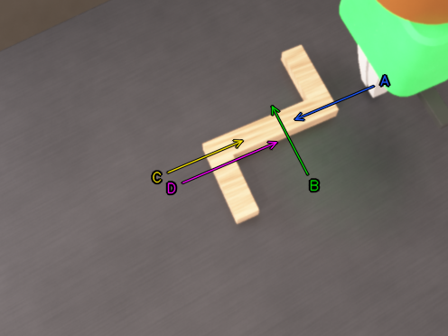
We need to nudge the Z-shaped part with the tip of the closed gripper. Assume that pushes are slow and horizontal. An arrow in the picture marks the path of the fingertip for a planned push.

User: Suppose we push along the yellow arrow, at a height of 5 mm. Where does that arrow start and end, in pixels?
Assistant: From [167, 172] to [241, 141]

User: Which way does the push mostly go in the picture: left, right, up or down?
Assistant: right

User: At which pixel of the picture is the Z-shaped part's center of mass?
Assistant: [270, 129]

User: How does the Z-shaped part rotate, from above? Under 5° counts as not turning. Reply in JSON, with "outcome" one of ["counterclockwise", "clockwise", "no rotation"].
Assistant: {"outcome": "no rotation"}
